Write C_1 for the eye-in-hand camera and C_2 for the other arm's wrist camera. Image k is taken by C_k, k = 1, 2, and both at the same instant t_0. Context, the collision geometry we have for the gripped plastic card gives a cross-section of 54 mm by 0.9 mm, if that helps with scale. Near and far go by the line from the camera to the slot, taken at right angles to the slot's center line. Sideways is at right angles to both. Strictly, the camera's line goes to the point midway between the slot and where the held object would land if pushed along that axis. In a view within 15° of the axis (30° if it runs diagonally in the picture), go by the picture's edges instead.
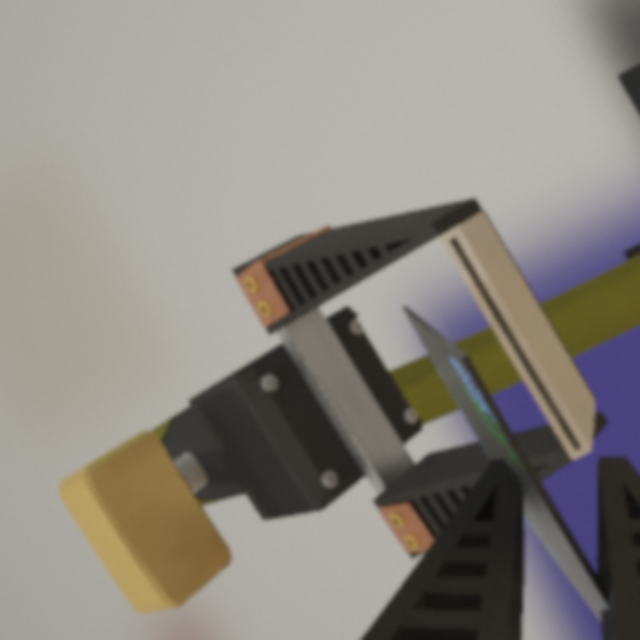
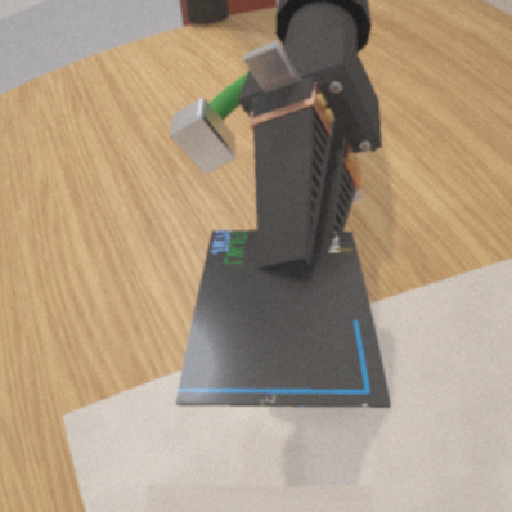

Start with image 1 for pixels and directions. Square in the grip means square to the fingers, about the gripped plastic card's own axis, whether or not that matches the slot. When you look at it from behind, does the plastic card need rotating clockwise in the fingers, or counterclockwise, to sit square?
clockwise
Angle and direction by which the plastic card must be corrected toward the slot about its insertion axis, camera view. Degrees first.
1.7° counterclockwise
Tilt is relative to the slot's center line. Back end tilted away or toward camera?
toward
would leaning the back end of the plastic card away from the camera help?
yes
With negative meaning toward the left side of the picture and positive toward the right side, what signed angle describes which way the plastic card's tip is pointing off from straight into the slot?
-12.7°
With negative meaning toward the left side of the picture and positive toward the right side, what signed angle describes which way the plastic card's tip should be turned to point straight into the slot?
+12.7°
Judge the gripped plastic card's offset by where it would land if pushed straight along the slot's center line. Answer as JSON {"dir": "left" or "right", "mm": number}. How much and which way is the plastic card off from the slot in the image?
{"dir": "left", "mm": 2.0}
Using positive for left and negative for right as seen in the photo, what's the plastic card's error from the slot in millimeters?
+2.0 mm
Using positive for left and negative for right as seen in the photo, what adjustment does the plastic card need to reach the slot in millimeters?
-2.0 mm
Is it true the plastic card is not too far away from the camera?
No
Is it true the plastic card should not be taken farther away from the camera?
Yes
